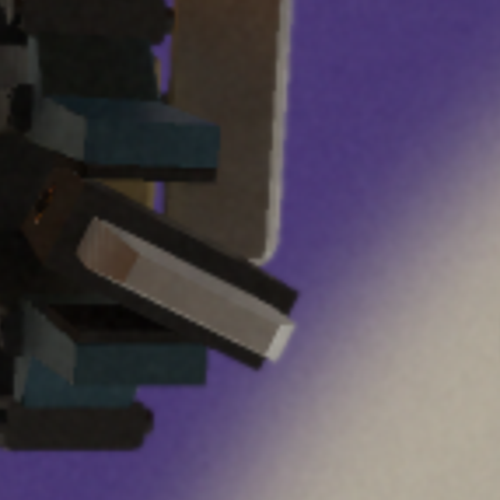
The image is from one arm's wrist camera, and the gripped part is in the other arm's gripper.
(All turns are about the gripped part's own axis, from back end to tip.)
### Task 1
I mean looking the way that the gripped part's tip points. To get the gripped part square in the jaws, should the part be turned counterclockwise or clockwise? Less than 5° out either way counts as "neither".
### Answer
Clockwise
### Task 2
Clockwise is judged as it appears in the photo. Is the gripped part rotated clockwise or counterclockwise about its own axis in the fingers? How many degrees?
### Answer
Clockwise, 25°
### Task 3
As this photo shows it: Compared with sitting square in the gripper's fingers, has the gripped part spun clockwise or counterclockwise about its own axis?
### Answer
Clockwise
